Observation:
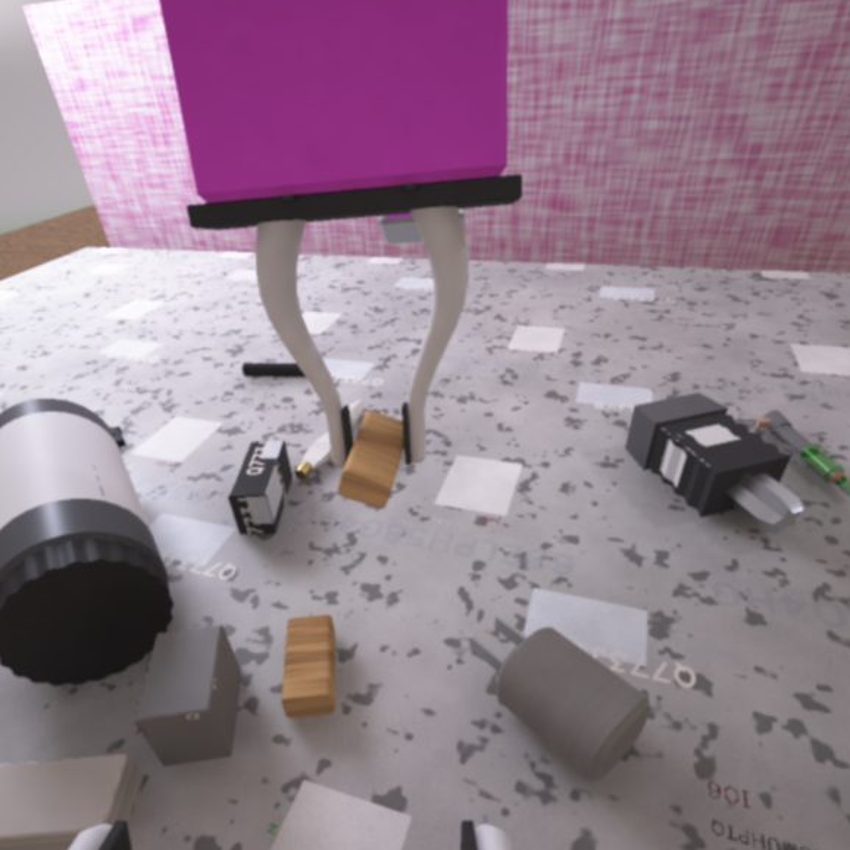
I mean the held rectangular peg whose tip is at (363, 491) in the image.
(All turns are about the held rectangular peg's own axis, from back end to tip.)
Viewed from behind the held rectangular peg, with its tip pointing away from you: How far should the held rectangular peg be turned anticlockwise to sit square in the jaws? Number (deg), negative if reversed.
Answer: -20
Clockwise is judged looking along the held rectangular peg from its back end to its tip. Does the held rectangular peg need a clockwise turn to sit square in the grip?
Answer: yes
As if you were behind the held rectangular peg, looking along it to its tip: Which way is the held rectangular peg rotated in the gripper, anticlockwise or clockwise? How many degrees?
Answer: anticlockwise, 20 degrees
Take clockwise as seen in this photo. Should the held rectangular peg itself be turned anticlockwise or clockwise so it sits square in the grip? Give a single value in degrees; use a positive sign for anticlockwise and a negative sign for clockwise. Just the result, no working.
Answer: 20
